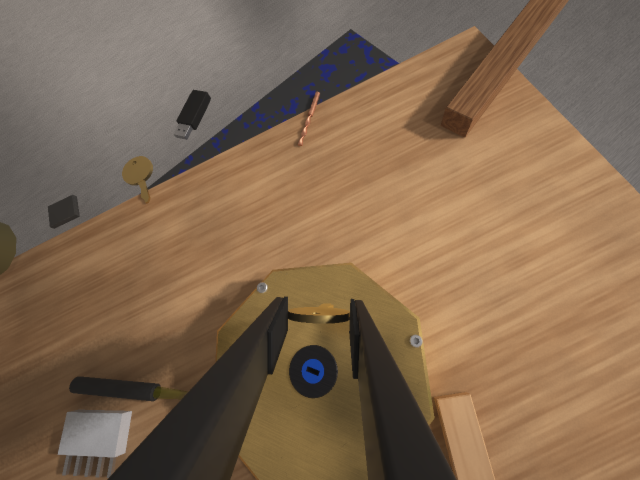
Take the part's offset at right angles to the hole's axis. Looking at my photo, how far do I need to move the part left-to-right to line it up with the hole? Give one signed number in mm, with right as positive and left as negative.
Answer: -11.1 mm
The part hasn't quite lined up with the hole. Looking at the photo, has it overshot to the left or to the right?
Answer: It has overshot to the right.
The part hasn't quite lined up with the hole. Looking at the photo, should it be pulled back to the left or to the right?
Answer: It should be pulled back to the left.
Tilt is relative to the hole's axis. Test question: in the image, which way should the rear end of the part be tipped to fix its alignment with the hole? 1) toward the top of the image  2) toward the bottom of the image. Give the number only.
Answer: 1
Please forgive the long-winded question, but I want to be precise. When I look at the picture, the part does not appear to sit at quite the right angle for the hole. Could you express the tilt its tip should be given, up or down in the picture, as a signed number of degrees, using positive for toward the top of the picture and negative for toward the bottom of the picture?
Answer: -13.3°
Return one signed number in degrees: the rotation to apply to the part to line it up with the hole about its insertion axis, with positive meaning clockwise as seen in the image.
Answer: 16.2
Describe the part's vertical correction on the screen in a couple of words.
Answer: Move it down
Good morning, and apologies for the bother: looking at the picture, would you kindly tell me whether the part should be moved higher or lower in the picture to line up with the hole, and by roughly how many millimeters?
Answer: Lower, by 34.1 mm
